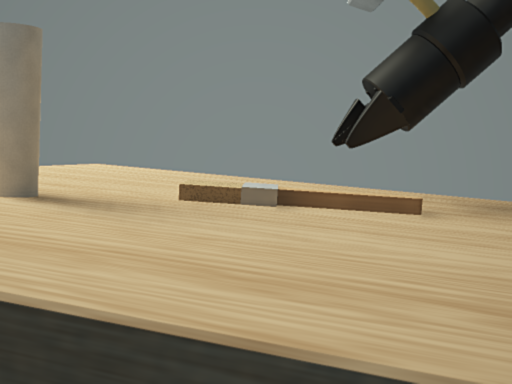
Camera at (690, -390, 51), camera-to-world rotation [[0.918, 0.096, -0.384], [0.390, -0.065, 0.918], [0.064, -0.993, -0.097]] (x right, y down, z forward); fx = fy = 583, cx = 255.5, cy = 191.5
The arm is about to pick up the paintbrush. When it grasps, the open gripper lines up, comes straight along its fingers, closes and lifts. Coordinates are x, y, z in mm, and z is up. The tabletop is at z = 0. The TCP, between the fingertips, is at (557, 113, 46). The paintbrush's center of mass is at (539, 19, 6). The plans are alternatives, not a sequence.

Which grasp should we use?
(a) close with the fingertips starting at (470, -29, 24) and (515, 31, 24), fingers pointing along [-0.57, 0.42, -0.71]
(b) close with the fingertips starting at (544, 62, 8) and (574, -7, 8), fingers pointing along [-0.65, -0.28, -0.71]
(b)

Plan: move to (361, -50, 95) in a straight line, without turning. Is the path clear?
No.

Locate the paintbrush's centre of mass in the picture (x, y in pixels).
(280, 195)

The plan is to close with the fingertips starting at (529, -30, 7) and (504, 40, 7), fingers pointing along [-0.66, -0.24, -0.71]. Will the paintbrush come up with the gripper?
Yes

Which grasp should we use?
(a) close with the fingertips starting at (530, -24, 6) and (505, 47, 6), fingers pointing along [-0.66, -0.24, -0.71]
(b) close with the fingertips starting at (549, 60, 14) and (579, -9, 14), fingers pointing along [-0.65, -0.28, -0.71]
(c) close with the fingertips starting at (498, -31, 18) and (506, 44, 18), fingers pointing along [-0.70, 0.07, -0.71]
(a)

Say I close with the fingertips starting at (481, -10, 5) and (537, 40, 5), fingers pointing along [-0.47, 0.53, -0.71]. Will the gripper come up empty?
Yes

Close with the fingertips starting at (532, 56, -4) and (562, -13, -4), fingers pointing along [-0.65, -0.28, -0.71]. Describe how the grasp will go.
A finger hits the table on the way in.

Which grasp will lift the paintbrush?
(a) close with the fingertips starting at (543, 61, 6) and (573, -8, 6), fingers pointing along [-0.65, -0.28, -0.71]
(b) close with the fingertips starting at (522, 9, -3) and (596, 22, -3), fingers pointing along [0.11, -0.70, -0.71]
(a)
